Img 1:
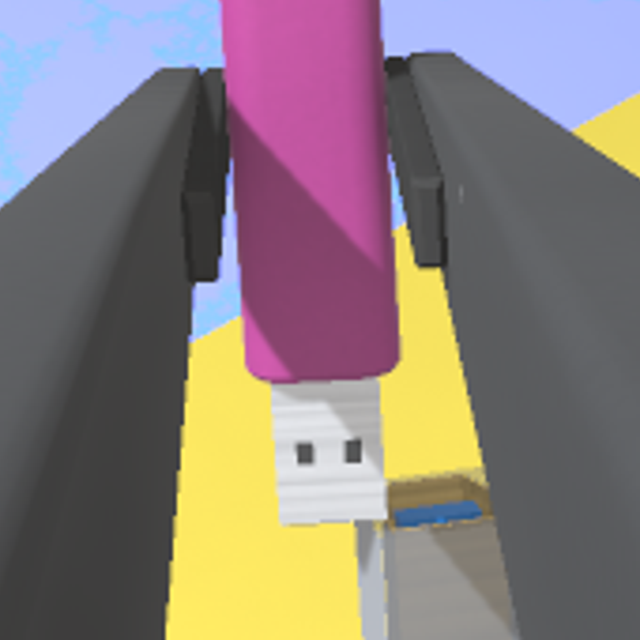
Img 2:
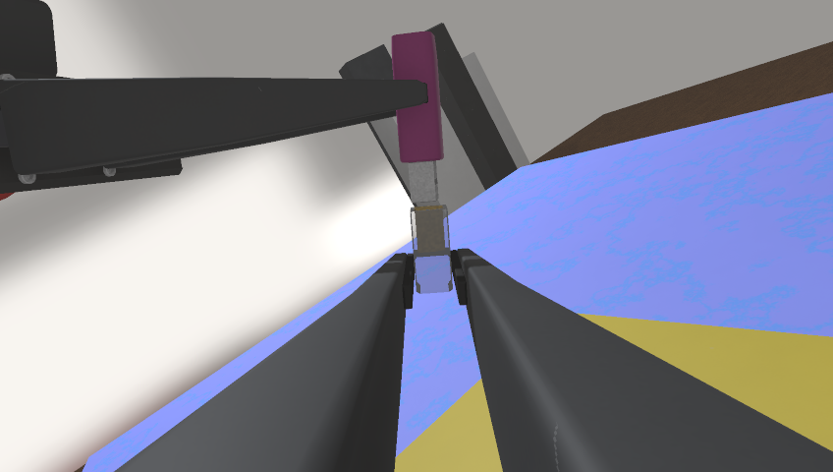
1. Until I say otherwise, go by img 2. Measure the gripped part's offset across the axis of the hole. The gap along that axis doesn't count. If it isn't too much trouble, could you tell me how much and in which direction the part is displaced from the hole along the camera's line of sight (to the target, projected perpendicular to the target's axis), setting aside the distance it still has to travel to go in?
8.3 mm away from the camera
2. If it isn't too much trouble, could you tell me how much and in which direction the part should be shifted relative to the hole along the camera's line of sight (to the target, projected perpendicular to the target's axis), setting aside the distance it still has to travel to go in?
8.3 mm toward the camera
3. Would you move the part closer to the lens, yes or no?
Yes
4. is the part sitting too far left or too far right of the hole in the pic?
too far left
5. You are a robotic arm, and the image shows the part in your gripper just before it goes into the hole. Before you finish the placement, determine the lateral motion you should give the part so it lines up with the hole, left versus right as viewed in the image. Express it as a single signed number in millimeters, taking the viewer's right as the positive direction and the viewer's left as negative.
+0.7 mm
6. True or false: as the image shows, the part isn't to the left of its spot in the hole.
False
